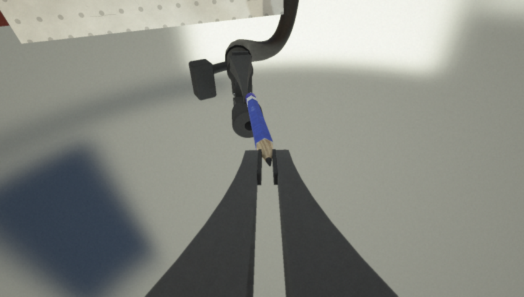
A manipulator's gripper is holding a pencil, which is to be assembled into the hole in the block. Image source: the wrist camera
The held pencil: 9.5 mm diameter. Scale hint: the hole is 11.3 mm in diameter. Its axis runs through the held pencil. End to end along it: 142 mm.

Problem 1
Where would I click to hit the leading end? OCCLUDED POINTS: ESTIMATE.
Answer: [250, 97]
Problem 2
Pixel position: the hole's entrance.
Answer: [250, 125]
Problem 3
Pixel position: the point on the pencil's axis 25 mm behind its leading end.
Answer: [252, 103]
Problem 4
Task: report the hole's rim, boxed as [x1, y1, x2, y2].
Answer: [244, 121, 255, 130]
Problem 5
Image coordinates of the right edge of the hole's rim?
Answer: [255, 124]
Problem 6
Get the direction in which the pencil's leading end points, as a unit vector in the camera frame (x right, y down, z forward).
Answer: [-0.11, -0.37, 0.92]
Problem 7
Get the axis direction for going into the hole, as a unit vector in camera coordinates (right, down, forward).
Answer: [-0.13, -0.59, 0.80]
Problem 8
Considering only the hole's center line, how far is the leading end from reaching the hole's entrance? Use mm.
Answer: 6.1 mm
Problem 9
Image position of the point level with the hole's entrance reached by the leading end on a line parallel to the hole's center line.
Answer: [250, 94]
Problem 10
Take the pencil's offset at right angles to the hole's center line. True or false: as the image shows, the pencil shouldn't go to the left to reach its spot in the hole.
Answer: False
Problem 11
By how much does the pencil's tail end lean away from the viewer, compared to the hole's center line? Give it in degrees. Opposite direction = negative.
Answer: -14
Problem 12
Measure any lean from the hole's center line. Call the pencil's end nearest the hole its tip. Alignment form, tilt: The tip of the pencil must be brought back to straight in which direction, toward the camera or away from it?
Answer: The tip must be brought back 14° toward the camera.
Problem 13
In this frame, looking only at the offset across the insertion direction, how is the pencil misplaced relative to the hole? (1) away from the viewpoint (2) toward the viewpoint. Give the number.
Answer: 2
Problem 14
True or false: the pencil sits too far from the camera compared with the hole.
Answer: False
